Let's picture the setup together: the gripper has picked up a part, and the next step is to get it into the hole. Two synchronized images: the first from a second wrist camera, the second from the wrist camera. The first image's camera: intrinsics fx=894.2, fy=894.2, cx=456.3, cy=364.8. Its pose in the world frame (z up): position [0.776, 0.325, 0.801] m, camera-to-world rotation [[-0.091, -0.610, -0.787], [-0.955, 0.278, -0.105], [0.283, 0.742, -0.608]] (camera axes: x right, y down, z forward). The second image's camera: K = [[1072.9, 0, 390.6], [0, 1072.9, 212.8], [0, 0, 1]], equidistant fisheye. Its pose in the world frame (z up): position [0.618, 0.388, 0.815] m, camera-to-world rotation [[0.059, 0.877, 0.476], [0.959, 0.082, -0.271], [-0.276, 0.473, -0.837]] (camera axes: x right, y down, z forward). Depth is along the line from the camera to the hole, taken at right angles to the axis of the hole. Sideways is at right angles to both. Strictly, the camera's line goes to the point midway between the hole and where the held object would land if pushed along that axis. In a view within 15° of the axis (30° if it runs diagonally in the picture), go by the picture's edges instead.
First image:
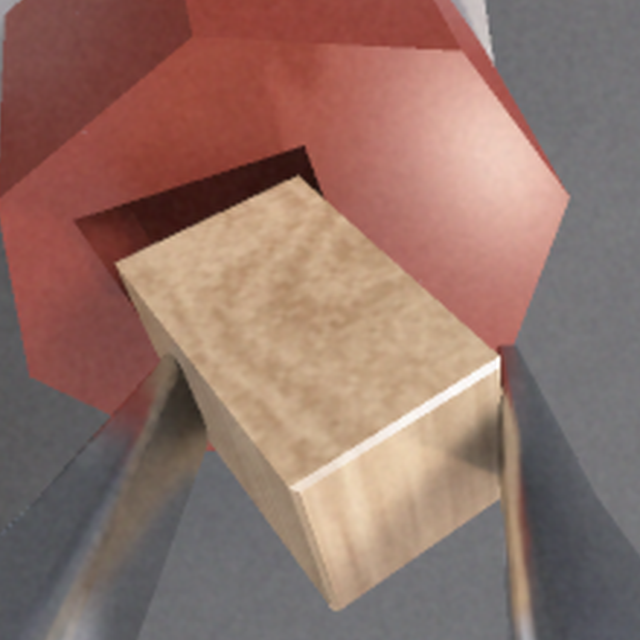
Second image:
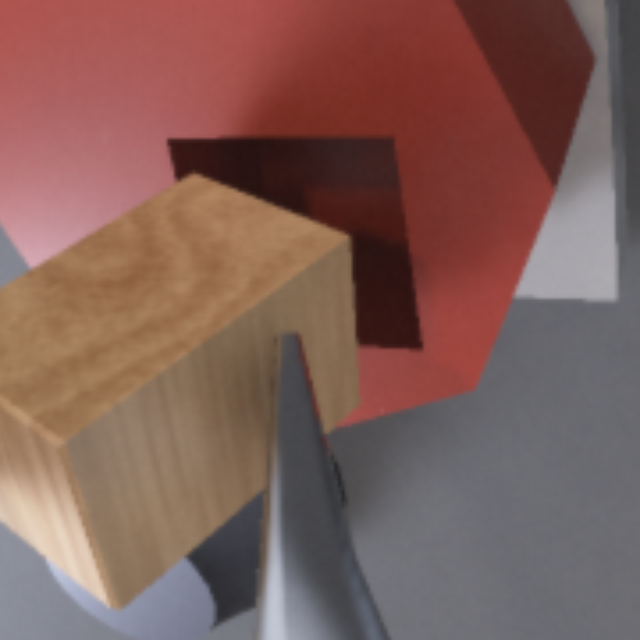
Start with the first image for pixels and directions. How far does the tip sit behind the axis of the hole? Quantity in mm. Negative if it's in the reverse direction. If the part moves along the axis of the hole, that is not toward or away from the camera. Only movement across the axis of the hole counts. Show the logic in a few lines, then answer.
The first image: tip at (233, 289), hole at (232, 264)
The second image: tip at (279, 286), hole at (295, 245)
Let g be the gap along the axis, d the offset away from the first image's camera, and s the offset to the right in the first image
s ≈ -0.5 mm
In the first image it looks 3.3 mm out along the axis: 0.68 g + 0.74 d = 3.3
In the second image it looks 5.4 mm out along the axis: 0.61 g - 0.71 d + 0.36 s = 5.4
Solving: g = 6.9 mm, d = -1.9 mm
Answer: -1.9

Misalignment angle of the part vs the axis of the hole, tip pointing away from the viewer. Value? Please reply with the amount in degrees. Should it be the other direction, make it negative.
5

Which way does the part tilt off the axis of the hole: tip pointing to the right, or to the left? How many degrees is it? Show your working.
Tip at (233, 289)
30 mm back along its center line: (352, 422)
If it were straight, that would be at (267, 467)
The difference has a component of 91.6 px to the right
At about 8.67 px/mm, that's 91.6 / 8.67 = 10.6 mm
Its tail end leans asin(10.6 / 30) = 21° that way, so its tip points to the left
Answer: left, 21°

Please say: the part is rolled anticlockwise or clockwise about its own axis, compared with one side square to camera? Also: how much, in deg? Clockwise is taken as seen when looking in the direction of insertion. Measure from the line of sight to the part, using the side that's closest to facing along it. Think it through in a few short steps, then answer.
Across its tip, its midline runs from (151, 331) to (309, 249)
Square to the camera, that would run from (163, 347) to (301, 232)
So it's rolled about 17° clockwise
Answer: clockwise, 17°

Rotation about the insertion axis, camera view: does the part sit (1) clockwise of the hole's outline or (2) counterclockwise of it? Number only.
1
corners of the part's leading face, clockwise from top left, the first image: (119, 262), (292, 179), (324, 310), (178, 390)
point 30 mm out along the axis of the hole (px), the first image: (264, 429)
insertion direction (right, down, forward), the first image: [-0.28, -0.74, 0.61]
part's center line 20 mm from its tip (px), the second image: (165, 368)
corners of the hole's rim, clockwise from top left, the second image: (166, 138), (393, 136), (423, 350), (214, 336)
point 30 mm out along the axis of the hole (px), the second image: (200, 381)
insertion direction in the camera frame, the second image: [0.28, -0.47, 0.84]
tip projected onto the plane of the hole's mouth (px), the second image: (298, 258)
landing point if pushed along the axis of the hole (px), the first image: (226, 255)

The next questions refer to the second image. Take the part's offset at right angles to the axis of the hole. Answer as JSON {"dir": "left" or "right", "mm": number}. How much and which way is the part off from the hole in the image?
{"dir": "right", "mm": 1.3}

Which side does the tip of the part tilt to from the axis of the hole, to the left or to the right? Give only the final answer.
right

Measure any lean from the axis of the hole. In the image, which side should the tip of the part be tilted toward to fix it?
Left
